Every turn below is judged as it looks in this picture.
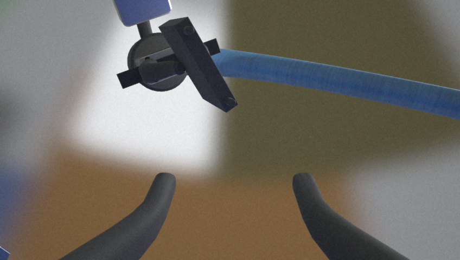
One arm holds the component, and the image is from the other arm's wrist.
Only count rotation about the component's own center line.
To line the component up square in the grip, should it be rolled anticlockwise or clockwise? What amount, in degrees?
clockwise, 12°
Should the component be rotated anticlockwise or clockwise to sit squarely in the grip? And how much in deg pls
clockwise, 12°
